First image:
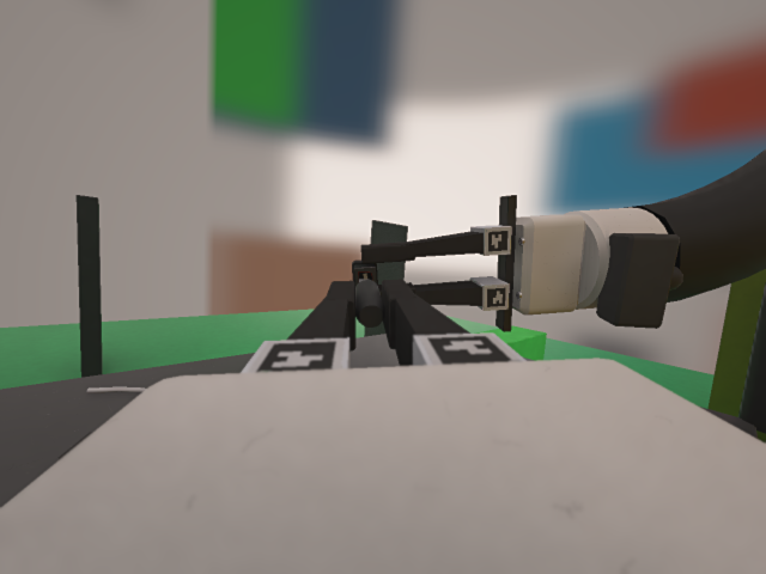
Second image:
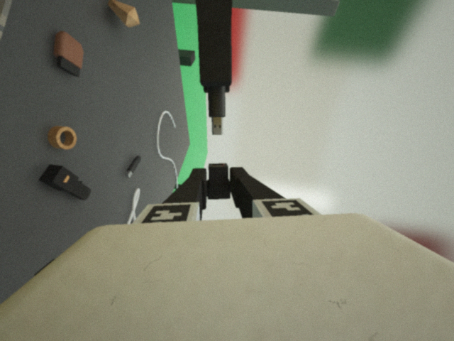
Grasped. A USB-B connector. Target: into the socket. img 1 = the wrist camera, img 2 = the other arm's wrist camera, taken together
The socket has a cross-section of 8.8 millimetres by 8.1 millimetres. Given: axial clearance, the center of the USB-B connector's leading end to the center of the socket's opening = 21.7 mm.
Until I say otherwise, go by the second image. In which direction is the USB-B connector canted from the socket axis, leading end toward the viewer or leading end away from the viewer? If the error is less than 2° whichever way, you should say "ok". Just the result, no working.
ok
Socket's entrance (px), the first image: x=365, y=278
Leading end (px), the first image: x=366, y=286
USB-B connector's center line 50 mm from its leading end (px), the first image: x=370, y=313
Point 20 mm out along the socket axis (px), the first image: x=366, y=285
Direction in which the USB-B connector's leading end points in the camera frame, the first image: [-0.07, -0.23, 0.97]
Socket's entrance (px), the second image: x=218, y=164
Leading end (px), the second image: x=217, y=134
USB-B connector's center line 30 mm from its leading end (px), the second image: x=216, y=89
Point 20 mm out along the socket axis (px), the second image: x=217, y=137
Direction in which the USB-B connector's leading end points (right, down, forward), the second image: [0.02, 0.97, 0.24]
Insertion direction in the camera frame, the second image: [0.02, 0.97, 0.23]
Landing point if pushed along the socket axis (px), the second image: x=218, y=164
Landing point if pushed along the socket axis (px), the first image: x=365, y=278
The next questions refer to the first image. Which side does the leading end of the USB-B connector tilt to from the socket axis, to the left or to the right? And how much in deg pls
0°
